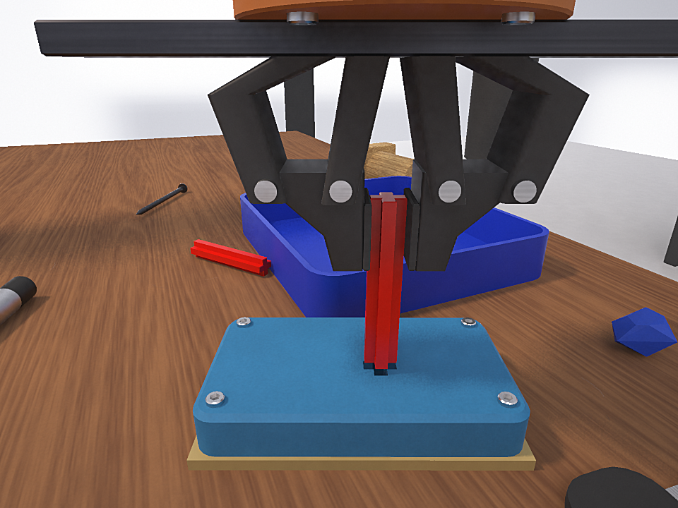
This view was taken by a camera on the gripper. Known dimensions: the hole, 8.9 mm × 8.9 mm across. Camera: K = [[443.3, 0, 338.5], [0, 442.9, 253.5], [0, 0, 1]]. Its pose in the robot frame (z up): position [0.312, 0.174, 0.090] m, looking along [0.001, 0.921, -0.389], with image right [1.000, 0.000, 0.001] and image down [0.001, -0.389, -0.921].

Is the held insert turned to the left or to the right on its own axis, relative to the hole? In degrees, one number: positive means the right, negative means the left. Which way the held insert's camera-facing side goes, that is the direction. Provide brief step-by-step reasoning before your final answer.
Across its tip, its midline runs from (364, 359) to (395, 359)
Matched to the hole, that would run from (364, 359) to (395, 359)
So it's rolled about 0°
Answer: 0
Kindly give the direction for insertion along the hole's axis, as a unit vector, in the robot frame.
[0.00, 0.00, -1.00]
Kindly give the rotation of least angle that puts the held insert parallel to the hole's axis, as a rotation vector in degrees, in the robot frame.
[0, 0, 0]
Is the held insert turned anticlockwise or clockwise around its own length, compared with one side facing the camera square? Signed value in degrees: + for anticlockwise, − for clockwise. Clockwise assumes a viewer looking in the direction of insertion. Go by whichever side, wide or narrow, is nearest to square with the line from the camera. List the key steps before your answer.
Across its tip, its midline runs from (364, 359) to (395, 359)
Square to the camera, that would run from (364, 358) to (395, 361)
So it's rolled about 7° anticlockwise
Answer: 7
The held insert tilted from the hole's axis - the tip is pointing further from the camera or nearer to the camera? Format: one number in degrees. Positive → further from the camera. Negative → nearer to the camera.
0
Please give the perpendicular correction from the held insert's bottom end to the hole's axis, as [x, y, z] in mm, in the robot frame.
[0.0, -0.1, 0.0]
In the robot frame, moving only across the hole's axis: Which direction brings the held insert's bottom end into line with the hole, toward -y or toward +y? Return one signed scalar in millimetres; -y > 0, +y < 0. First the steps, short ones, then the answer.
Move to the right ≈ 0.0 mm, along [0.99, -0.11, 0.00]
Move further from the camera ≈ -0.1 mm, along [0.11, 0.99, 0.00]
y: 0.0 × -0.11 + -0.1 × 0.99 = -0.1 mm
Answer: 0.1
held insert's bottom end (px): (380, 359)
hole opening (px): (379, 365)
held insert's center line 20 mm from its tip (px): (383, 294)
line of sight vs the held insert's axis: 54 degrees
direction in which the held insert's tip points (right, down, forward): [0.00, 0.92, 0.38]
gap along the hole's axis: 1.7 mm
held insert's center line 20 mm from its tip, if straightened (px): (382, 294)
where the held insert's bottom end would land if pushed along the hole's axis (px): (379, 365)
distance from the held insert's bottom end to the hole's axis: 0.1 mm
